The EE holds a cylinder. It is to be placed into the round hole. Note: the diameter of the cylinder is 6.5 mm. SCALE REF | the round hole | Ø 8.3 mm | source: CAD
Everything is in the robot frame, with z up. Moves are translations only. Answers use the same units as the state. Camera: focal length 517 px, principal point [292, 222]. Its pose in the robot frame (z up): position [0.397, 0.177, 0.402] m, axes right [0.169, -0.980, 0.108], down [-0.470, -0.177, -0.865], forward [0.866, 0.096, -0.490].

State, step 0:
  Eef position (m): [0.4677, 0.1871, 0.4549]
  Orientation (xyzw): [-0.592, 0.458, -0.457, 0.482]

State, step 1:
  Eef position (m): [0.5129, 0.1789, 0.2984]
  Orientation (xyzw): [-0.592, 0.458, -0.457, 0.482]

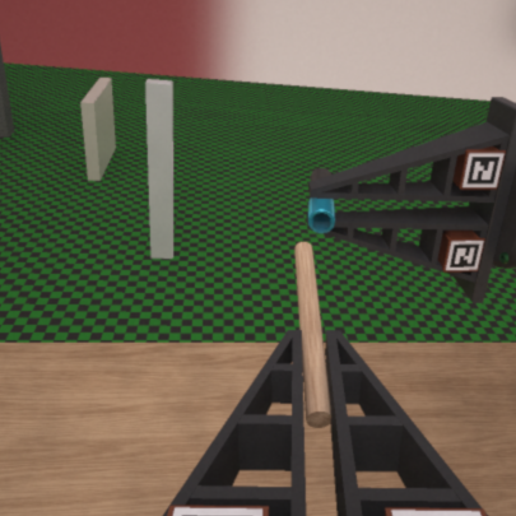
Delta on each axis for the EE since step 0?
[0.0452, -0.0082, -0.1565]
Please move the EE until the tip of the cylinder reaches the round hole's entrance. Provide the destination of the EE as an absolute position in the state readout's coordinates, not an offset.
[0.5377, 0.1750, 0.2973]
